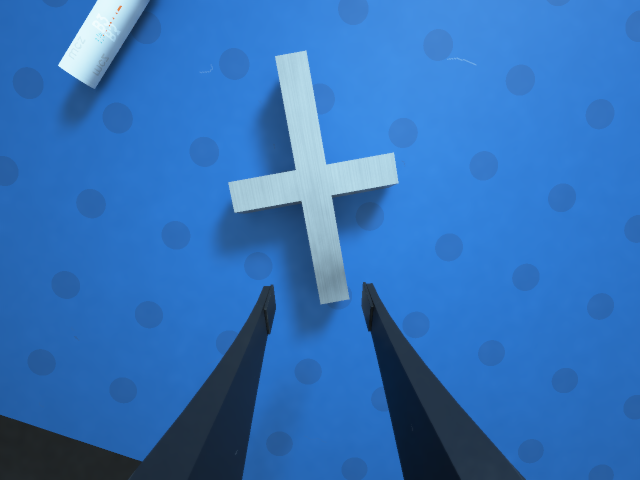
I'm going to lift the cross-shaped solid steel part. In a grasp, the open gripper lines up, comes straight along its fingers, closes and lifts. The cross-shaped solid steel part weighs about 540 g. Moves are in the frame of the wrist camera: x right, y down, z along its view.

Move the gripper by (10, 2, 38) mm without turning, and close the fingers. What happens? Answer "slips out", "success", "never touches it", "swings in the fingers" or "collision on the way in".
swings in the fingers
